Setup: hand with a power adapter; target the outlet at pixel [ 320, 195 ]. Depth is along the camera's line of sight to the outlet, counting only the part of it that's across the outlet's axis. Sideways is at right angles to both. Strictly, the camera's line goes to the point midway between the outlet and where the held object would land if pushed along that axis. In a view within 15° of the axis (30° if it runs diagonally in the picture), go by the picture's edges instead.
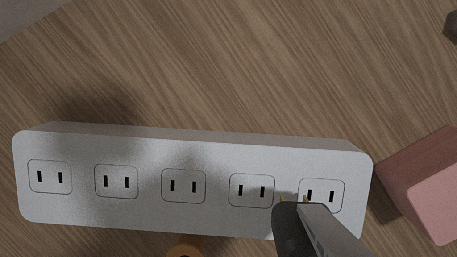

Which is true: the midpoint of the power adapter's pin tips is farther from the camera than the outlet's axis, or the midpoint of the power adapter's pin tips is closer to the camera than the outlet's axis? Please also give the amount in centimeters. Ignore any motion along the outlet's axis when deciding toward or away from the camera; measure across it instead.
closer, 0.83 cm
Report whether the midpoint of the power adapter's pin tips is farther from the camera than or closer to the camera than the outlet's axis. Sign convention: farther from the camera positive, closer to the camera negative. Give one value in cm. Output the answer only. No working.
-0.83
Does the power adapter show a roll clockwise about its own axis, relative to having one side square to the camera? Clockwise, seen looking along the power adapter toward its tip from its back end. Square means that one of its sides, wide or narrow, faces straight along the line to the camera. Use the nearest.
yes
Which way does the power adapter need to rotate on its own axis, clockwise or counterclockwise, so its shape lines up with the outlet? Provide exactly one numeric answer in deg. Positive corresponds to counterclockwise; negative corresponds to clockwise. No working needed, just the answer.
-2
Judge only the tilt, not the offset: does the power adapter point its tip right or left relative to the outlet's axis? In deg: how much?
left, 1 deg
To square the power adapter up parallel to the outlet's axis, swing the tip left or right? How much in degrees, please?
right, 1 deg
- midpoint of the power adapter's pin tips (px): (292, 199)
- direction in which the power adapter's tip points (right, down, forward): [0.02, -0.22, 0.98]
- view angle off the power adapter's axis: 28 deg
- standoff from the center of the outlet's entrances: 0.66 cm
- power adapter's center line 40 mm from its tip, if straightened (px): (308, 242)
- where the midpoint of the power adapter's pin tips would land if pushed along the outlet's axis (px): (290, 194)
